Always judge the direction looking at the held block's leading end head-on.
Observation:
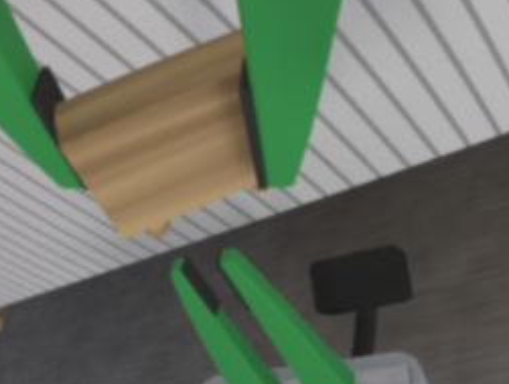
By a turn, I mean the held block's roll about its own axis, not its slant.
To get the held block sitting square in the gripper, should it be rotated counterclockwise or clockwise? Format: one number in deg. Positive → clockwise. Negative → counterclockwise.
-24
